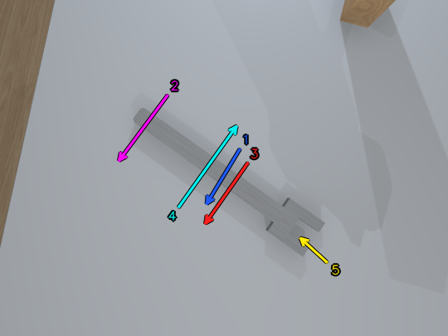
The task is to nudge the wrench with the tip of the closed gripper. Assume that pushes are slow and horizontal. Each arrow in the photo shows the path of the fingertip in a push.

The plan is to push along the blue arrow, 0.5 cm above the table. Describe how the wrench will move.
It slides, and turns counterclockwise by about 30° (seen from above).
